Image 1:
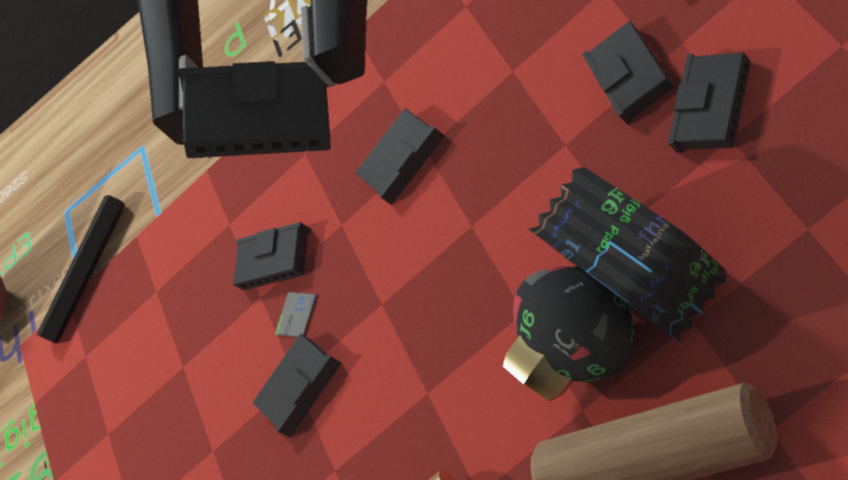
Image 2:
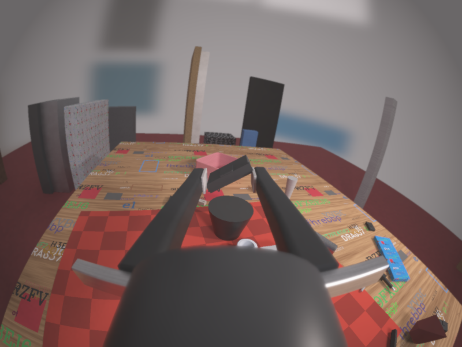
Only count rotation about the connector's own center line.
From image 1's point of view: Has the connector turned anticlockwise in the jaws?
no
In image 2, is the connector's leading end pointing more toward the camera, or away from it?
away
